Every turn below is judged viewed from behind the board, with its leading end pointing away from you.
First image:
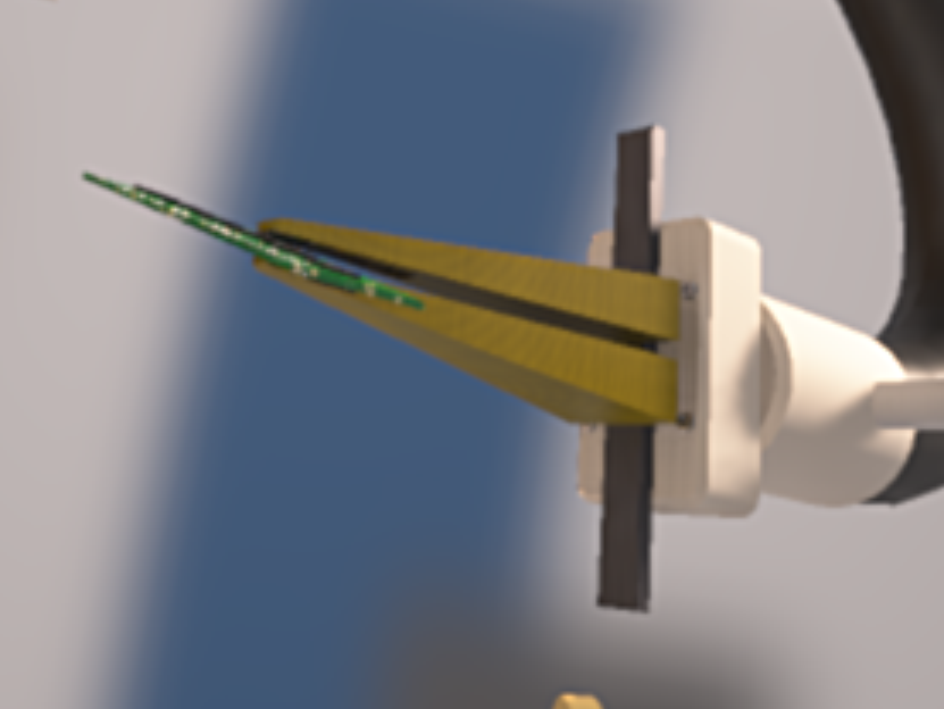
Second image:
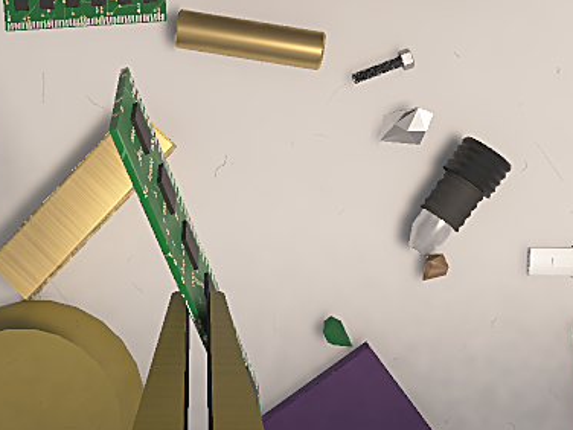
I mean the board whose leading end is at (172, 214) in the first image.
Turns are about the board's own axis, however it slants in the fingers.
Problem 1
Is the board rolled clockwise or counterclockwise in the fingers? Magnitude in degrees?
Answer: counterclockwise, 20°
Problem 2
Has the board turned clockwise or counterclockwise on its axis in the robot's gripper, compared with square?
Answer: counterclockwise
